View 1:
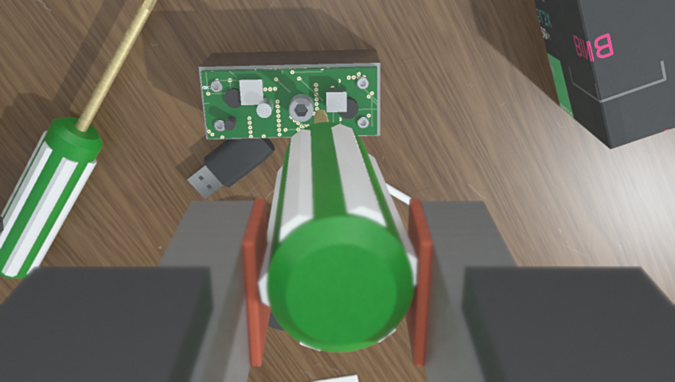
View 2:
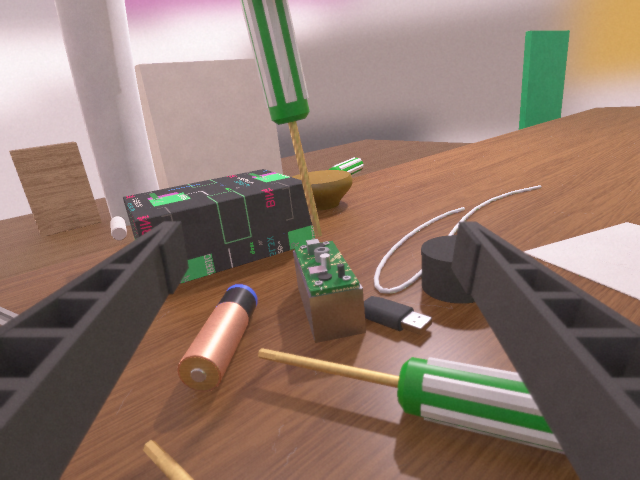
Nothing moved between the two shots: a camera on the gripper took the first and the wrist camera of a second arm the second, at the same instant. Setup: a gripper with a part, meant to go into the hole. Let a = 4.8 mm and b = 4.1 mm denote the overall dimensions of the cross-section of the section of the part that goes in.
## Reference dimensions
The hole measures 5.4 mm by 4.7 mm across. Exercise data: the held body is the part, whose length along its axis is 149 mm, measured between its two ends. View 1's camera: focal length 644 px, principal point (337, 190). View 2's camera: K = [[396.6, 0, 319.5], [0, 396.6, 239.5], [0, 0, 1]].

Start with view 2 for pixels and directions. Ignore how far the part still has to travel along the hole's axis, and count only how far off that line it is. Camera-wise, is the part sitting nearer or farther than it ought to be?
farther
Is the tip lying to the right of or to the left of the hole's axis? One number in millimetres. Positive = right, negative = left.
-0.9
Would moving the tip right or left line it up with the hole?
right
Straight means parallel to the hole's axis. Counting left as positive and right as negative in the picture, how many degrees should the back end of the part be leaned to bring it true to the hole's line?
-6°
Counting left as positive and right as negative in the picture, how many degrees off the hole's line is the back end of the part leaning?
6°
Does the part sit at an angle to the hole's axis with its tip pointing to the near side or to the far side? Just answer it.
near side
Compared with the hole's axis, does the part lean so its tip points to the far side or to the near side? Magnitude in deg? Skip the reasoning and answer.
near side, 2 degrees
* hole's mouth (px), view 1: (300, 110)
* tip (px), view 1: (320, 115)
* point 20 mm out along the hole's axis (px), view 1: (297, 126)
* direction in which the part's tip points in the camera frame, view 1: [-0.05, -0.29, 0.96]
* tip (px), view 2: (318, 236)
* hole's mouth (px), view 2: (321, 249)
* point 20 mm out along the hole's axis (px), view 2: (318, 218)
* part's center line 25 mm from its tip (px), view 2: (309, 197)
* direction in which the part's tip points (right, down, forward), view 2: [0.22, 0.92, 0.32]
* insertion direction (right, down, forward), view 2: [0.10, 0.93, 0.35]
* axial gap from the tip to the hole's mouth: 6.1 mm
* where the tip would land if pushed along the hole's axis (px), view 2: (319, 245)
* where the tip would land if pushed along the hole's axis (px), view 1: (321, 110)
